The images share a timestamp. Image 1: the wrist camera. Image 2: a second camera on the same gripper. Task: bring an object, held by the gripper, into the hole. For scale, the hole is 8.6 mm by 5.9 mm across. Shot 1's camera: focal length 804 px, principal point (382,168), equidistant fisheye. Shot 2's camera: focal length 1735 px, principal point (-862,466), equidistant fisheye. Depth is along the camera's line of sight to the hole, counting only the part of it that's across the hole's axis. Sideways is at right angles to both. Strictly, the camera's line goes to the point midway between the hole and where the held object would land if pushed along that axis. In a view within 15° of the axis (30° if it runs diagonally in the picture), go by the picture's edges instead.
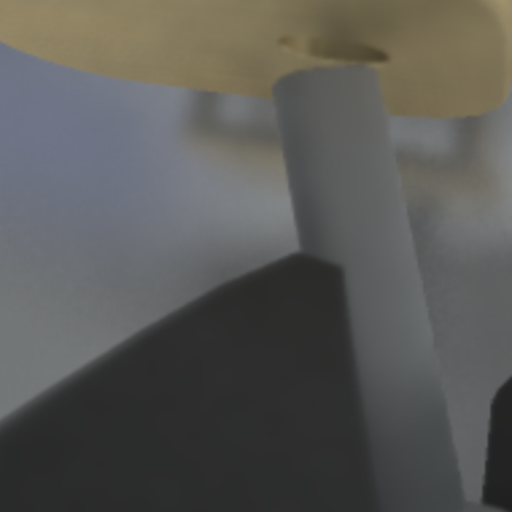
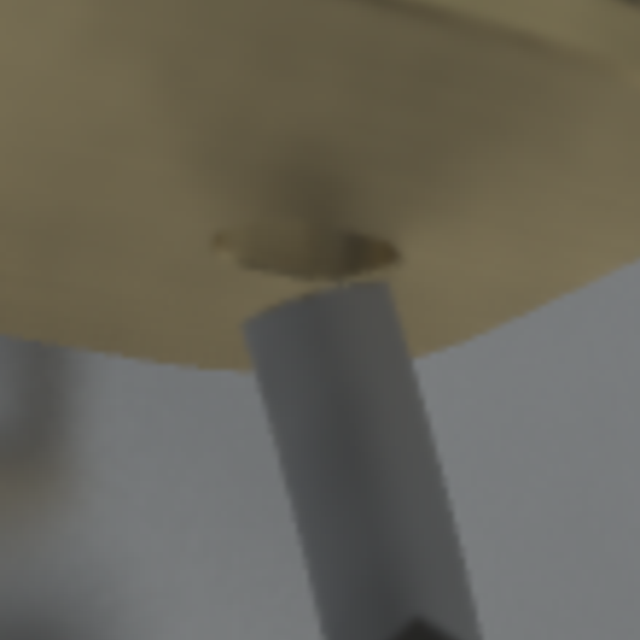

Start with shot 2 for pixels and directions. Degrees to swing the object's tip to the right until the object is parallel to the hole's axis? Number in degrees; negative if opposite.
18

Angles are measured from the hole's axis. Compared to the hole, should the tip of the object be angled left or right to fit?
Right.

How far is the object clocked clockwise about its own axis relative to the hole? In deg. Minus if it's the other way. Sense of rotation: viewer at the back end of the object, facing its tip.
27

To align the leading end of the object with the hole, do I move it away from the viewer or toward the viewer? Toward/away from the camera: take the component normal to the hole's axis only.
Away
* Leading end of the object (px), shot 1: (324,79)
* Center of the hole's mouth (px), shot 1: (334,52)
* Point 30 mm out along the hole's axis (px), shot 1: (263,443)
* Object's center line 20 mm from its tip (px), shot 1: (376,345)
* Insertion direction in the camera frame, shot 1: [0.17, -0.97, 0.15]
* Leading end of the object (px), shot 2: (315,302)
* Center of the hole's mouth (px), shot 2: (308,253)
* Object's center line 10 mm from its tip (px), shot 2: (380,539)
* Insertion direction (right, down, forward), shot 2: [0.17, -0.97, 0.15]
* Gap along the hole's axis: 2.4 mm
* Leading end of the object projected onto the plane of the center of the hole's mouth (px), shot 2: (315,246)
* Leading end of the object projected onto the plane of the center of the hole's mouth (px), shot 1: (330,48)
